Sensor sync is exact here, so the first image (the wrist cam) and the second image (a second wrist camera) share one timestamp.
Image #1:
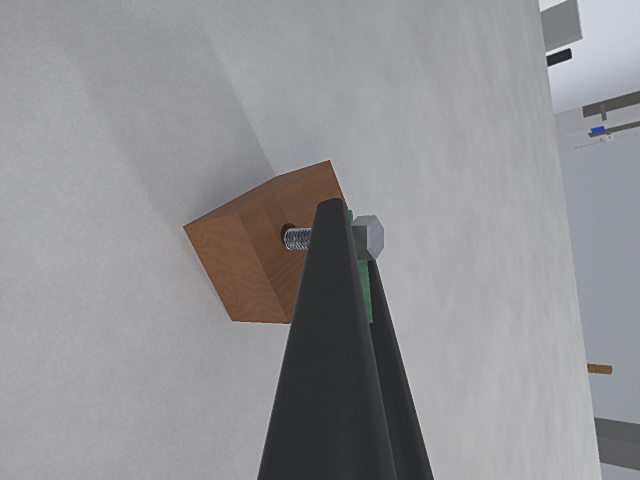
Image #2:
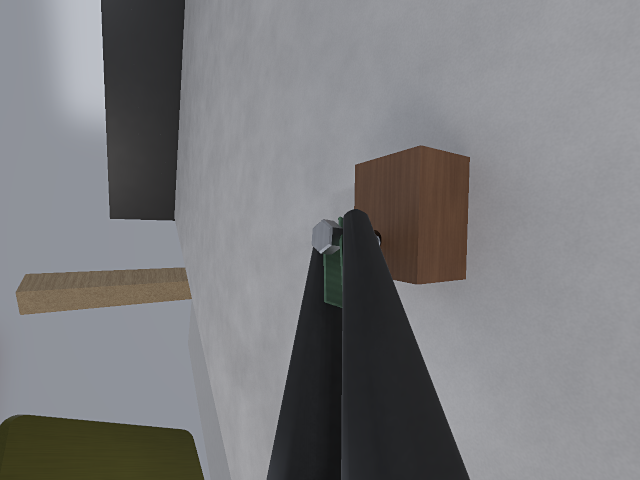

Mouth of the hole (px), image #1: (290, 235)
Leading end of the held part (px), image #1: (289, 239)
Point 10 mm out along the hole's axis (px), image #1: (317, 231)
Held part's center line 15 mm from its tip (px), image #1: (338, 238)
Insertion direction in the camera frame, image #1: [-0.76, 0.11, 0.64]
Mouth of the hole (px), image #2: (374, 239)
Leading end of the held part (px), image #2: (374, 243)
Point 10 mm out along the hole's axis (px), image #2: (352, 239)
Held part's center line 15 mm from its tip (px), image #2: (344, 239)
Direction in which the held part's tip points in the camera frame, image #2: [0.76, 0.09, 0.64]
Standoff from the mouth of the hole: 0.0006 m
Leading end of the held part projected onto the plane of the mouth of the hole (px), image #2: (375, 243)
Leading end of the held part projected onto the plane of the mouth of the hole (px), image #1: (288, 239)
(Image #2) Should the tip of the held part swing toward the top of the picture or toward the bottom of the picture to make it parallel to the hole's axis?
Up
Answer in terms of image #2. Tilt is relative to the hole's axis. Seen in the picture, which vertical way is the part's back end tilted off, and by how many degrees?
Up, 5°
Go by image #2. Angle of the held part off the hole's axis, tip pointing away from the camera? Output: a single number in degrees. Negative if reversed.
9
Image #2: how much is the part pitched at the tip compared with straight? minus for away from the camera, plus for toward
-9°
